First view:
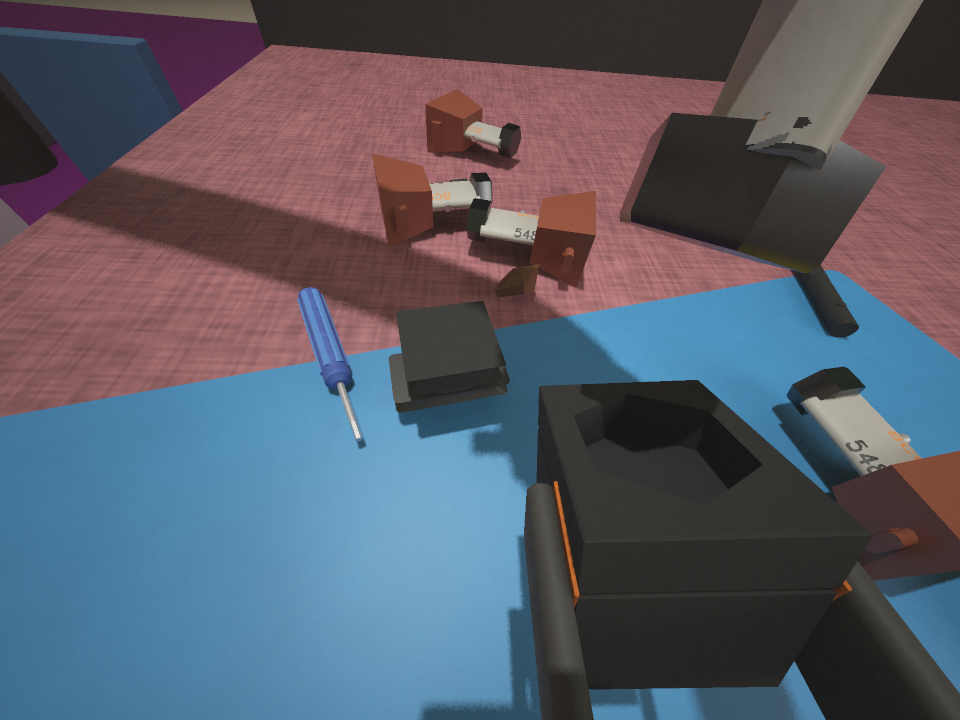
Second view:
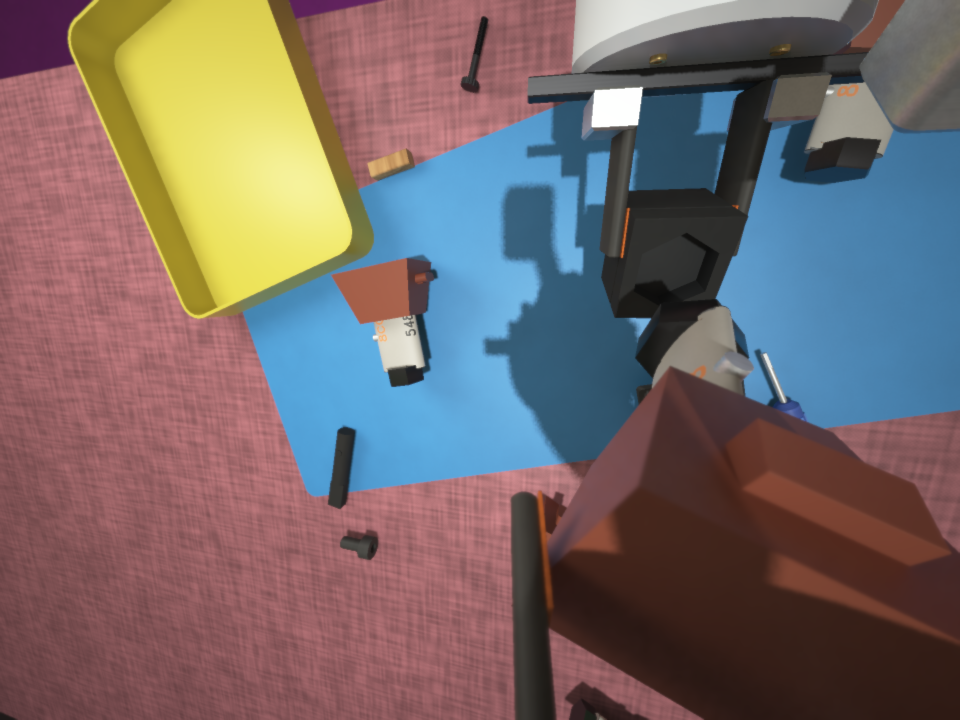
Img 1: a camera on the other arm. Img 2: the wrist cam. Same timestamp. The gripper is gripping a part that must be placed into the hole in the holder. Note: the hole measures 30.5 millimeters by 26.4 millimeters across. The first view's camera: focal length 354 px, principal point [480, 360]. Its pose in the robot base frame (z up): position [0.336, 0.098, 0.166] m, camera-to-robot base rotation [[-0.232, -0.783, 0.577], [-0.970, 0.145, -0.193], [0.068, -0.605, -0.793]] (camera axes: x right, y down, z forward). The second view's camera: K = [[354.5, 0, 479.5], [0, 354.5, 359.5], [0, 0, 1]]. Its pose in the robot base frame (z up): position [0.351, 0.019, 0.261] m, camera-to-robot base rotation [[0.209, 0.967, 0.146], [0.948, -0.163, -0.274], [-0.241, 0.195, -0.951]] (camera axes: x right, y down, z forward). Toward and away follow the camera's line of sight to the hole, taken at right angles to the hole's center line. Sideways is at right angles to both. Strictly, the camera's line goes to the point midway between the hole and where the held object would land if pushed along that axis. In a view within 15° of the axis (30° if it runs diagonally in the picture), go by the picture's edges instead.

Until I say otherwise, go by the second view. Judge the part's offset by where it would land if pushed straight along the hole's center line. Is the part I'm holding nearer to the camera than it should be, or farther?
It's farther than it should be.
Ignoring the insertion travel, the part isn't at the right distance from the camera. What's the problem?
It's too far from the camera.
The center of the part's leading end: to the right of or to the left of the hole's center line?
Left
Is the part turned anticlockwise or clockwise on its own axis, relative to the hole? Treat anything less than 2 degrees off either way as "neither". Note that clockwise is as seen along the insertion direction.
Clockwise
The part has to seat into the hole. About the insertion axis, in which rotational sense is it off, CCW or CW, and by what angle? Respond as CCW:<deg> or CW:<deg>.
CW:14
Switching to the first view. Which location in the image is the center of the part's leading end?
[700, 243]
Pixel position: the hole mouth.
[657, 437]
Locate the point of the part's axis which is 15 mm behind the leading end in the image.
[757, 132]
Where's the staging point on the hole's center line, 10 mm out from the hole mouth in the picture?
[667, 388]
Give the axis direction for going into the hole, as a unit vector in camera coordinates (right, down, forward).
[0.05, 0.90, 0.43]
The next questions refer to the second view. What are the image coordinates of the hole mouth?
[674, 273]
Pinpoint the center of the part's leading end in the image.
[688, 334]
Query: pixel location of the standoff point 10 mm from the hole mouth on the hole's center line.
[683, 285]
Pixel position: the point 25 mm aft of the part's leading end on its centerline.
[687, 384]
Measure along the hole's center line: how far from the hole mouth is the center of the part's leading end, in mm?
32.3 mm
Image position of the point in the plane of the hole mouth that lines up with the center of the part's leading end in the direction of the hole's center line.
[660, 287]
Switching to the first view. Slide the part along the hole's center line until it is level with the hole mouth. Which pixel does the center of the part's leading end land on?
[663, 418]
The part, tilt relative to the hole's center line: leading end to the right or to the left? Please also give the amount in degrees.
15 degrees left
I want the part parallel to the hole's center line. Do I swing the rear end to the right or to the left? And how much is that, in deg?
15 degrees left
